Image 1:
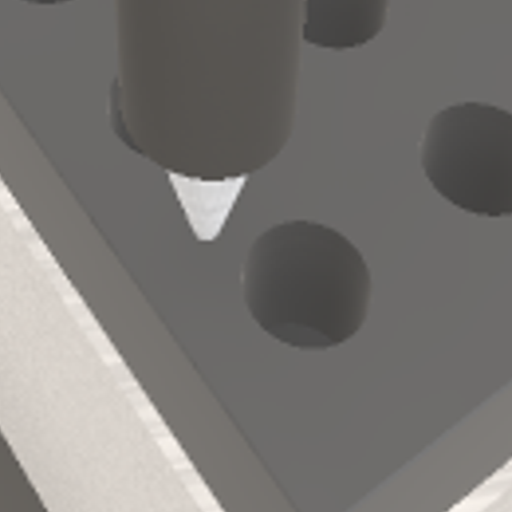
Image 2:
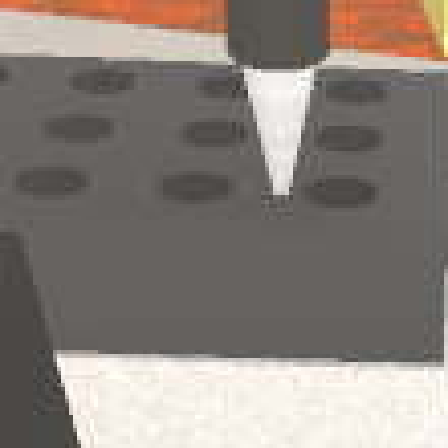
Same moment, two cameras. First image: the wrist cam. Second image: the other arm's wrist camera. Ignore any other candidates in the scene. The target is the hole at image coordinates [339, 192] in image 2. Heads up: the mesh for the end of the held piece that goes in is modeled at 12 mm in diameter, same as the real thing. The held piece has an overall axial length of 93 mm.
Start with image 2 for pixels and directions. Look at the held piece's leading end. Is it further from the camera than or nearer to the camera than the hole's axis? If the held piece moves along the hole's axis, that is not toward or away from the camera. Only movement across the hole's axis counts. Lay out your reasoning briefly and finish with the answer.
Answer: Image 2: tip at [281, 193], hole at [339, 192]
Image 1: tip at [206, 229], hole at [306, 283]
Let g be the gap along the axis, d the offset away from image 2's camera, and s the offset to the right in image 2
s ≈ -9.6 mm
In image 2 it looks -0.3 mm out along the axis: 0.92 g + 0.4 d + 0.01 s = -0.3
In image 1 it looks -10.4 mm across the axis (right is positive): 0.64 d + 0.77 s = -10.4
Solving: g = 1.8 mm, d = -4.7 mm
Answer: Nearer

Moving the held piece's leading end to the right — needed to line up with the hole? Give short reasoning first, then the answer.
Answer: Tip at [281, 193], hole at [339, 192]
Gap along the axis ≈ 1.9 mm
Pushed straight in, it lands at [281, 203]
Its miss has a component of 58.5 px to the left
Scale that way ≈ 6.09 px/mm
Offset = 58.5 / 6.09 = 9.6 mm
Answer: Yes

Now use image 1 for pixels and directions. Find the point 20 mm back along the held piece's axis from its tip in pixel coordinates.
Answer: [207, 122]

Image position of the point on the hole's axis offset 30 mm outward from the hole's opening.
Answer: [323, 119]

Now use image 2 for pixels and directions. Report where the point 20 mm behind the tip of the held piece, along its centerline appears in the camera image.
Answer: [279, 75]

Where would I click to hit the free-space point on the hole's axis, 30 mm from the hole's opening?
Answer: [339, 15]

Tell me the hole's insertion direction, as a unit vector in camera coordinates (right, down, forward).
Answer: [-0.05, 0.85, 0.53]

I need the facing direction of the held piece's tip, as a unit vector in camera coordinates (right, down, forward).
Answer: [-0.05, 0.85, 0.53]

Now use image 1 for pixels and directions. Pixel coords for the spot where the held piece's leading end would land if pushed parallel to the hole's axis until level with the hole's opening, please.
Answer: [205, 238]
